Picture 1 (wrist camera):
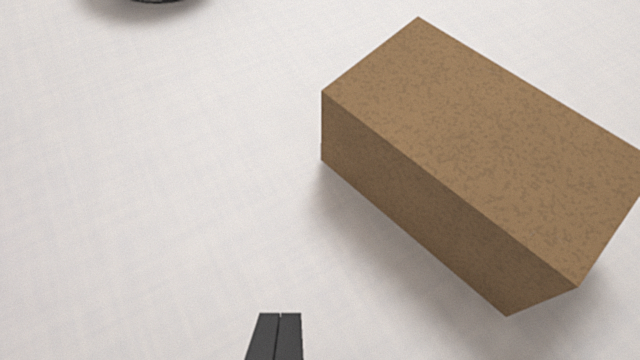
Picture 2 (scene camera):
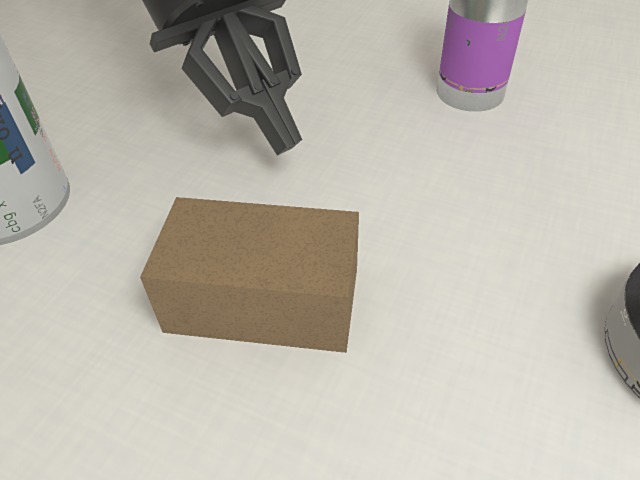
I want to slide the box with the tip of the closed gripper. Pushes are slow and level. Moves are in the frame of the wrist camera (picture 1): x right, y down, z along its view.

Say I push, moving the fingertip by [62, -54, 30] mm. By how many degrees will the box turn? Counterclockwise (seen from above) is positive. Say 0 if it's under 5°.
0

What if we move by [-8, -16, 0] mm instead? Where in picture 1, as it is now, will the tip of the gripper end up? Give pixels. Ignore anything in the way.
[252, 280]

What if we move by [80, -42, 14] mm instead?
[549, 183]

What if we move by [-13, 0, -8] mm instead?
[225, 353]
